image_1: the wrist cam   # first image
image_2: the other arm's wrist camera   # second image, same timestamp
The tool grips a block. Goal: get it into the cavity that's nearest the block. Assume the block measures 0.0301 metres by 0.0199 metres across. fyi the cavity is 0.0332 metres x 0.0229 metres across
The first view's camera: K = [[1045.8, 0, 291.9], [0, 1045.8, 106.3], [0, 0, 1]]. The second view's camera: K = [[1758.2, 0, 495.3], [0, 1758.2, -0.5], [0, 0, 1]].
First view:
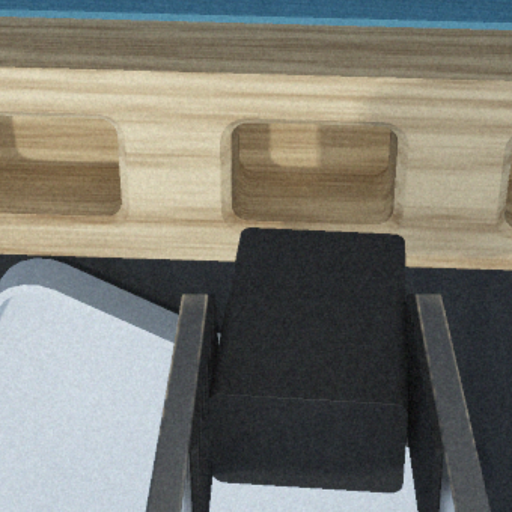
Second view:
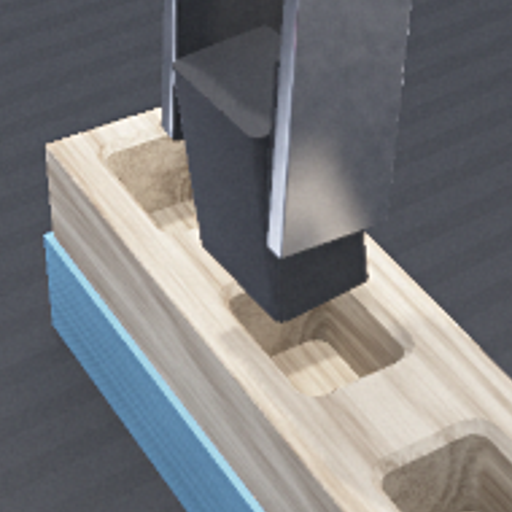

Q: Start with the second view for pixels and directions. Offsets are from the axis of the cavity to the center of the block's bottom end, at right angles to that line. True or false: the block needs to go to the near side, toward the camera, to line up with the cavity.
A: False
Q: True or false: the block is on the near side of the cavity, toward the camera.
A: True
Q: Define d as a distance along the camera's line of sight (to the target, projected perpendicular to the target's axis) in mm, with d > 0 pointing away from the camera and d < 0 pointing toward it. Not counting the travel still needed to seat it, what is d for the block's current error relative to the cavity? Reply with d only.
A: -5.9
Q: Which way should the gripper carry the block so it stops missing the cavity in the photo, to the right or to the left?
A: It should carry it to the right.
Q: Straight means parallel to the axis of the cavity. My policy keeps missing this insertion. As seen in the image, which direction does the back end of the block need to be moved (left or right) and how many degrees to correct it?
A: Right, 5 degrees
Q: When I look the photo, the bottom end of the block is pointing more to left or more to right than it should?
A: right
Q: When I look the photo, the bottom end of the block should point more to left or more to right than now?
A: left
